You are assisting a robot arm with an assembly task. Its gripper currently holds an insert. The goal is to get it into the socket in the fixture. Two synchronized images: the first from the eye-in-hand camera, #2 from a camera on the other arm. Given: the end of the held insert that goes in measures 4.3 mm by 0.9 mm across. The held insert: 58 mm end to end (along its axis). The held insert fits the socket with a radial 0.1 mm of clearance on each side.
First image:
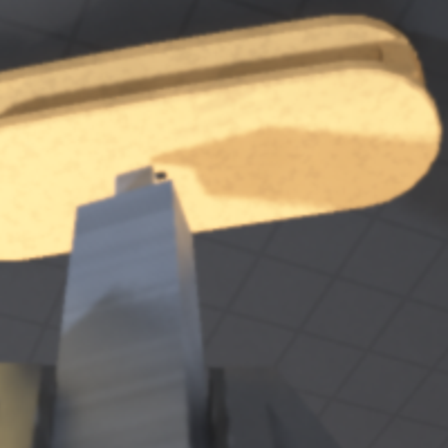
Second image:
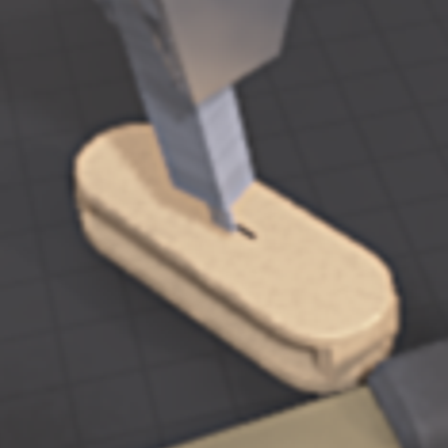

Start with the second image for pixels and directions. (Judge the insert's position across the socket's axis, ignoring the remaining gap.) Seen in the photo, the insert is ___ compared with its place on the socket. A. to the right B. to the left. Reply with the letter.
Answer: B
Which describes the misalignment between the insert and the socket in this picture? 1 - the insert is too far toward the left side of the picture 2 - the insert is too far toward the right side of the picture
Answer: 1
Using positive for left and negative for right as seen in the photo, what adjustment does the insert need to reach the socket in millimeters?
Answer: -3 mm
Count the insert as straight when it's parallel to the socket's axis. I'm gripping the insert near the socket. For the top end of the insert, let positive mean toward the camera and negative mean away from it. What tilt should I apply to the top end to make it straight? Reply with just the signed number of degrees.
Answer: -5
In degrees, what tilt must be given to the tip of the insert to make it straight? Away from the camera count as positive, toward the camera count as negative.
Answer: -5°
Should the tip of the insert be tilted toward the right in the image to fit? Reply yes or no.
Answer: no
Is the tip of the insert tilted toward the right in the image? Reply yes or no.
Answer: yes
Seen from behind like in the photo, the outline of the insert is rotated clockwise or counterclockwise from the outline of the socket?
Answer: counterclockwise
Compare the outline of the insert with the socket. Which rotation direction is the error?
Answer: Counterclockwise
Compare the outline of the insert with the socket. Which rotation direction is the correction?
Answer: Clockwise
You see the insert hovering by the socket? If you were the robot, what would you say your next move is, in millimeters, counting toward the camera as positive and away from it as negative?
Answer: -3 mm
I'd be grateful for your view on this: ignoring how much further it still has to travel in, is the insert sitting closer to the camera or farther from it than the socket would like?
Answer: closer
